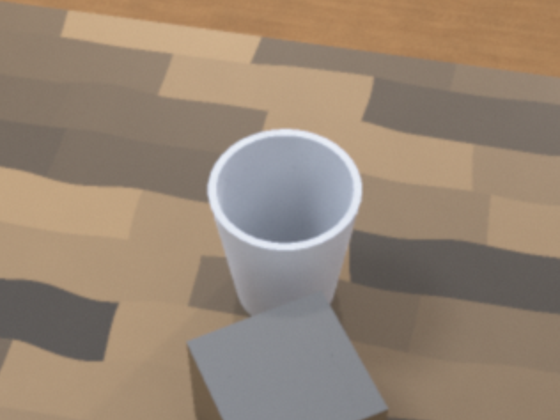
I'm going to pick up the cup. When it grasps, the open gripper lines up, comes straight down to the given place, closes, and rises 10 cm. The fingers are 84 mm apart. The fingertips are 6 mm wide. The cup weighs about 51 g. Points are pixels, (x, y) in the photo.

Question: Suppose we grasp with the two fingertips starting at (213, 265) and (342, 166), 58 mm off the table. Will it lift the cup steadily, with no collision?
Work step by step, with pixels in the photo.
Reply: Way in: clear.
The fingers overlap it by 22 mm from their tips.
Width at the pads: 69 mm
Once gripped, the pads press on it head-on.
Weight: about 51 g
Center of mass: (285, 241), 3 mm horizontally from the middle of where it's gripped
The pads can hold that.
Answer: Yes.
